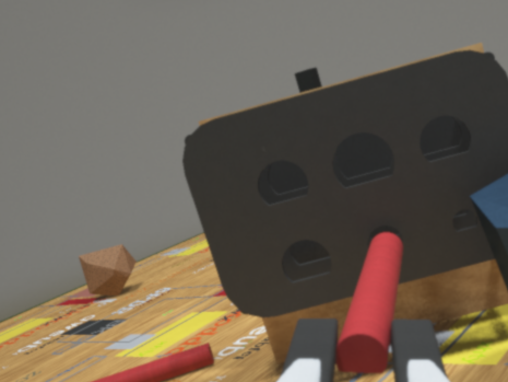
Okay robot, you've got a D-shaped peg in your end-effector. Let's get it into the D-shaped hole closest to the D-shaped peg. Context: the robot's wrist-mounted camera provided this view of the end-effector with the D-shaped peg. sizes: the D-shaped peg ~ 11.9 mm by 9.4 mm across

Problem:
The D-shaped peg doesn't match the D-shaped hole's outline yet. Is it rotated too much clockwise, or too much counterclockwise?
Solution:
It's rotated too much clockwise.

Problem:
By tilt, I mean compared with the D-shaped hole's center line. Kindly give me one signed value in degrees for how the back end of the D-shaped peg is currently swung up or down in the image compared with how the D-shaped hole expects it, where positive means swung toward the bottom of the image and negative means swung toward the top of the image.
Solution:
+2°

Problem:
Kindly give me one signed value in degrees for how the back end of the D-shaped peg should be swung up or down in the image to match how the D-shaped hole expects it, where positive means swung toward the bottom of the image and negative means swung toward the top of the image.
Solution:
-2°

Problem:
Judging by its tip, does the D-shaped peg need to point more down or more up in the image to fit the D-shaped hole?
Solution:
down

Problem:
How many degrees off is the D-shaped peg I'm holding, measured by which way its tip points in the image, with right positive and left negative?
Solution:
5°

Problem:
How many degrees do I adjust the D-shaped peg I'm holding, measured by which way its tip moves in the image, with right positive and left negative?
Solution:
-5°
